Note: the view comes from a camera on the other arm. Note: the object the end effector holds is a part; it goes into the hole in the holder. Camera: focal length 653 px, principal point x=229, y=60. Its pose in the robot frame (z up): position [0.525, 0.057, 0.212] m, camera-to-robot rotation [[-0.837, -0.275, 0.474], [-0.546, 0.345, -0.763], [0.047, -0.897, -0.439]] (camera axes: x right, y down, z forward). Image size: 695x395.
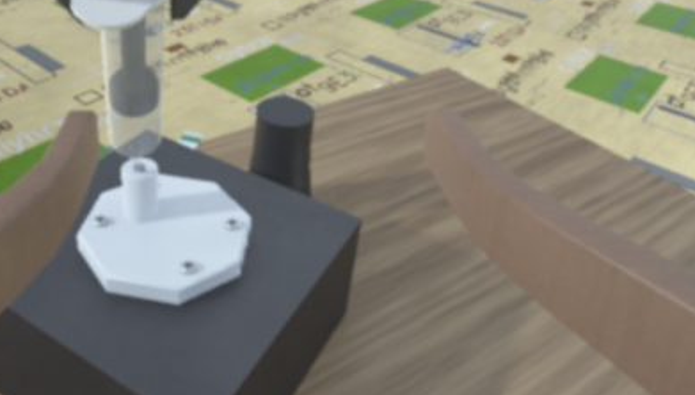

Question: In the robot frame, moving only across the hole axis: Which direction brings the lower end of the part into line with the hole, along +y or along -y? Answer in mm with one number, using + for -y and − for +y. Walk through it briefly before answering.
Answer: Move right ≈ 1.3 mm, along [-0.76, -0.65, 0.00]
Move to the far side ≈ 3.1 mm, along [0.65, -0.76, 0.00]
y: 1.3 × -0.65 + 3.1 × -0.76 = -3.2 mm
Answer: 3.2
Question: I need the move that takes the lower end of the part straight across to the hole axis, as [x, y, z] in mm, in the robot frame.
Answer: [1.0, -3.2, 0.0]
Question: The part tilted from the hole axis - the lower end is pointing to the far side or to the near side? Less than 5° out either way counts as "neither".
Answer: far side
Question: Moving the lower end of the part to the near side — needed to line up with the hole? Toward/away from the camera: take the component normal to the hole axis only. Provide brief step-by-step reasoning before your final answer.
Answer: Lower end at x=136, y=168, hole at x=139, y=167
Gap along the axis ≈ 1.9 mm
Pushed straight in, it lands at x=136, y=173
Its miss has a component of 5.3 px to the near side
Scale that way ≈ 1.7 px/mm
Offset = 5.3 / 1.7 = 3.1 mm
Answer: no
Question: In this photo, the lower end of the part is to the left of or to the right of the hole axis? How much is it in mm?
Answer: left, 1.3 mm
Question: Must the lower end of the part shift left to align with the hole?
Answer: no
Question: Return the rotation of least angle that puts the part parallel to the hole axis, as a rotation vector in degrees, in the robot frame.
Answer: [17, 14, 0]
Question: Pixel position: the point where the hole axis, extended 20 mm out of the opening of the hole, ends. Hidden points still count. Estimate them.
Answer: x=139, y=118
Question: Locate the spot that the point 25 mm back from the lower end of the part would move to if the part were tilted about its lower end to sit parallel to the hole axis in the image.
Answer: x=134, y=105
